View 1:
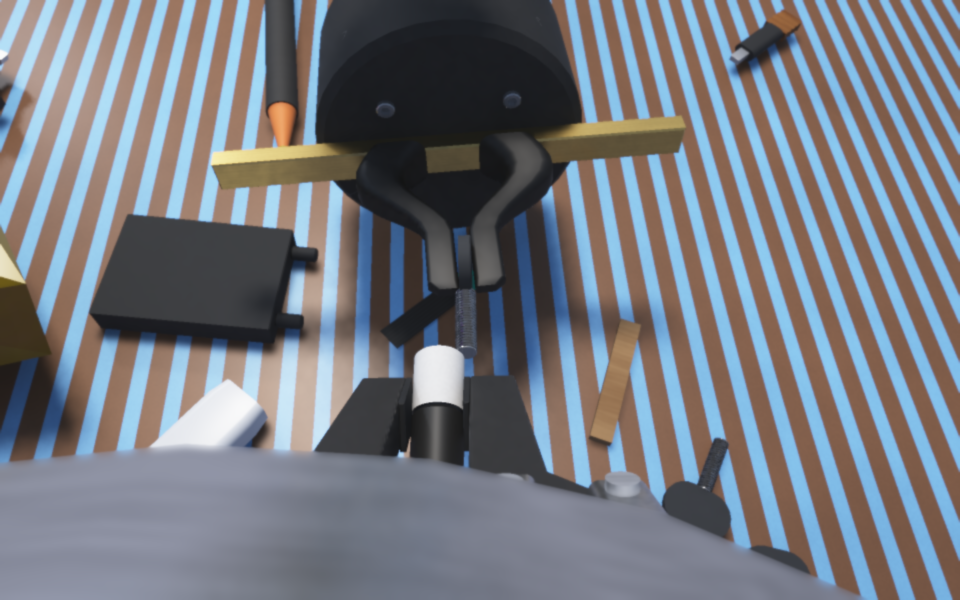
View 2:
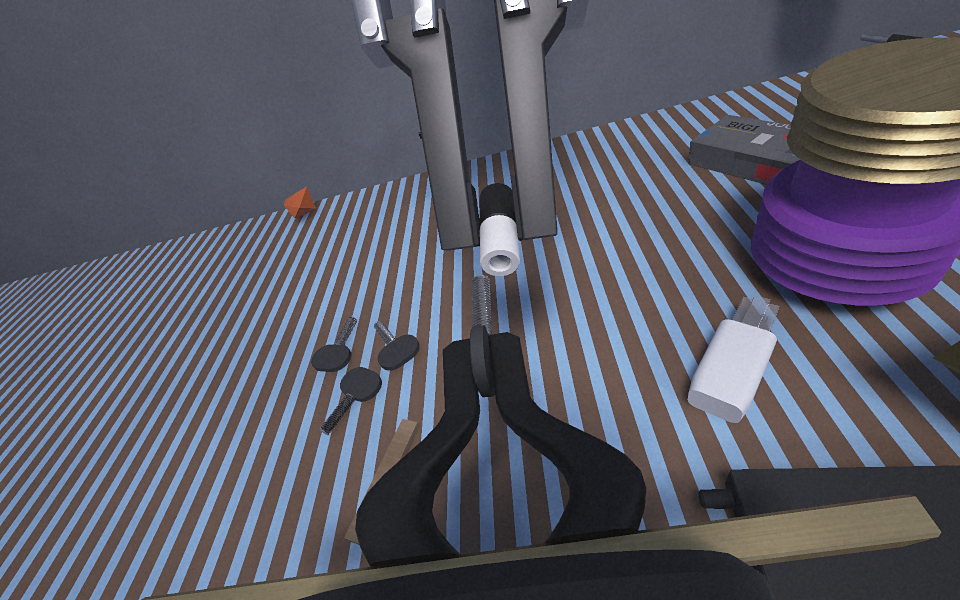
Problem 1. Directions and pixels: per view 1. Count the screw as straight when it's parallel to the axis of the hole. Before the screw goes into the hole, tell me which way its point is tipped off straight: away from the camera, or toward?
Toward
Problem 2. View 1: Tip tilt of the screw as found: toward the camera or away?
As found, the tip is tilted 4.8° toward the camera.
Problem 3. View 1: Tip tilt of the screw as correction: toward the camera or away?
As correction, the tip should be tilted 4.8° away from the camera.
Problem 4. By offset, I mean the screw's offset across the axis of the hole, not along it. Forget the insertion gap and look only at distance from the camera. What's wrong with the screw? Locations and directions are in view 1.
Too far from the camera.
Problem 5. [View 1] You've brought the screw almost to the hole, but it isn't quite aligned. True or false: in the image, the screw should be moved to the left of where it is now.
True
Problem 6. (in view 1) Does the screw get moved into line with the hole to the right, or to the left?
left
